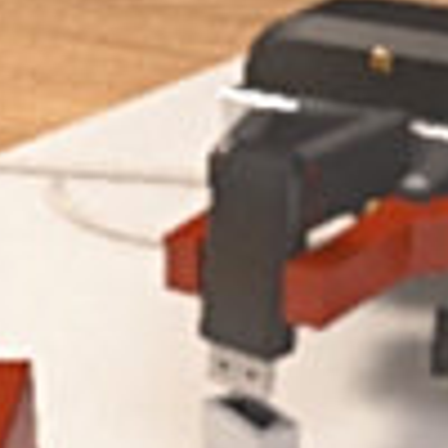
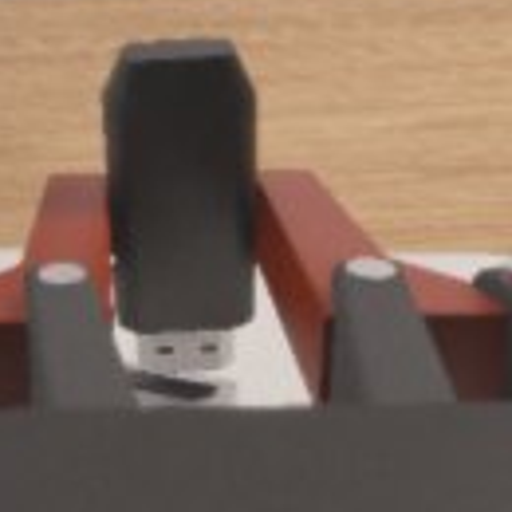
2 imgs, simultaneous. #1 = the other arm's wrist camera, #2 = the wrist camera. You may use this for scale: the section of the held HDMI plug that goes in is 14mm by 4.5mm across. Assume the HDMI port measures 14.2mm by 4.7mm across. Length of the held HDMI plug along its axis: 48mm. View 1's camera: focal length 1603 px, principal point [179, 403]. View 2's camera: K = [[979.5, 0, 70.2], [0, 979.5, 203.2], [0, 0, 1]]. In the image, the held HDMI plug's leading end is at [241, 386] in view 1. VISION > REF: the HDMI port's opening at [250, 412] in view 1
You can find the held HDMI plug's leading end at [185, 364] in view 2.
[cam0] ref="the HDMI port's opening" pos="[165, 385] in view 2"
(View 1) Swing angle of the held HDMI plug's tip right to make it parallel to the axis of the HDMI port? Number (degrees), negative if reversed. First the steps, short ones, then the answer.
Tip at [241, 386]
30 mm back along its center line: [256, 242]
If it were straight, that would be at [239, 246]
The difference has a component of 17.0 px right
At about 5.3 px/mm, that's 17.0 / 5.3 = 3.2 mm
Its rear end leans asin(3.2 / 30) = 6° that way, so its tip points left
So: 6

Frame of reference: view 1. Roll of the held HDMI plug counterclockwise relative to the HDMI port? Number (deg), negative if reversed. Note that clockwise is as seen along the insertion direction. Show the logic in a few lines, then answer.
Across its tip, its midline runs from [212, 376] to [271, 397]
Matched to the HDMI port, that would run from [222, 373] to [262, 400]
So it's rolled about 22° counterclockwise
So: 22

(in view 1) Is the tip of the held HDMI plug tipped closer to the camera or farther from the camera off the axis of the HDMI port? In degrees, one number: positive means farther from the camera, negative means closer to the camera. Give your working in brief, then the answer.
If it were straight, the held HDMI plug would be seen about 62° from end-on
It's seen about 66° from end-on
Its rear end leans 66 - 62 = 4° farther from the camera, so its tip points closer to the camera
So: -4

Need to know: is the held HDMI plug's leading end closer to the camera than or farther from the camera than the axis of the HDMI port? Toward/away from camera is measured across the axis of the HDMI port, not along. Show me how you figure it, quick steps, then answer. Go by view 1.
View 1: tip at [241, 386], HDMI port at [250, 412]
View 2: tip at [185, 364], HDMI port at [165, 385]
Let g be the gap along the axis, d the offset away from view 1's camera, and s the offset to the right in view 1
s ≈ -1.6 mm
In view 1 it looks 5.0 mm out along the axis: 0.87 g + 0.49 d = 5.0
In view 2 it looks 3.1 mm out along the axis: 0.86 g - 0.4 d - 0.31 s = 3.1
Solving: g = 4.3 mm, d = 2.6 mm
So: Farther
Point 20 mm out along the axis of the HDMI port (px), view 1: [249, 320]
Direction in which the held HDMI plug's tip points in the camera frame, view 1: [-0.08, 0.91, 0.41]
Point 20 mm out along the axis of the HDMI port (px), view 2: [166, 262]
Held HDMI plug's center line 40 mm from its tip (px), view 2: [178, 110]
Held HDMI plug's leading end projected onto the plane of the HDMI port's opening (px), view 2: [185, 389]
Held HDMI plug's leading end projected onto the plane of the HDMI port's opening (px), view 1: [242, 405]

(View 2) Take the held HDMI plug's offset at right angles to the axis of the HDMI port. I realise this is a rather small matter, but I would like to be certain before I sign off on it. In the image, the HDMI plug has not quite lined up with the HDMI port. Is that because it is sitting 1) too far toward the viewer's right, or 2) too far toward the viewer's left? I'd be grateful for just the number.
1

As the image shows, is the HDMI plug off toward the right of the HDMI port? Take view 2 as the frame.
Yes
